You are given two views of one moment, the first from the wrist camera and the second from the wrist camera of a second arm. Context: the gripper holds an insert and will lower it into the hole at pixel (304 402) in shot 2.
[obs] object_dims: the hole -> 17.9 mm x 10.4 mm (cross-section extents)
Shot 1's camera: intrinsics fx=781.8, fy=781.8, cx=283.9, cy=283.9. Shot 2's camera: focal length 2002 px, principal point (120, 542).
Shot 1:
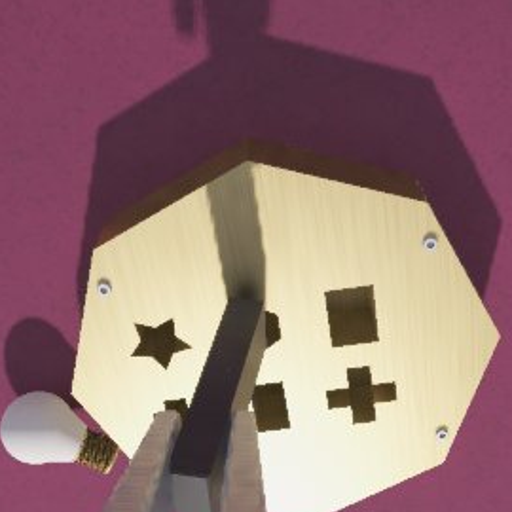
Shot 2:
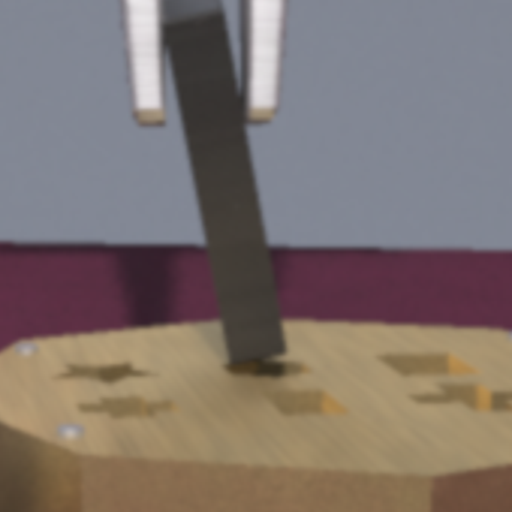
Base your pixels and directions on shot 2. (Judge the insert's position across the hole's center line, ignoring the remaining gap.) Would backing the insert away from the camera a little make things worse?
Yes
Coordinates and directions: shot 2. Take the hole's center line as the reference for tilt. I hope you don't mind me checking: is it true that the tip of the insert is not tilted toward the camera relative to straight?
Yes
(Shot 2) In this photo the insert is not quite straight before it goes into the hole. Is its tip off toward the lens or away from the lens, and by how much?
Away from the lens, 13°
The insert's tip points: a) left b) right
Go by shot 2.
b
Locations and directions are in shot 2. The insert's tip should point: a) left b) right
a
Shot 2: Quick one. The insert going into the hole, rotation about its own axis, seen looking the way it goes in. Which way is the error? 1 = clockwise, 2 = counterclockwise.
1
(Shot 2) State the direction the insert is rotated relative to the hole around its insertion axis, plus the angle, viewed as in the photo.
clockwise, 8°
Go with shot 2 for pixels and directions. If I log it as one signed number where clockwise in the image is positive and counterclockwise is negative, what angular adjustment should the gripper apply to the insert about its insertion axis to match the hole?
-8°
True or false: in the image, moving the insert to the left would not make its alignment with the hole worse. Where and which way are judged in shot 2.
False
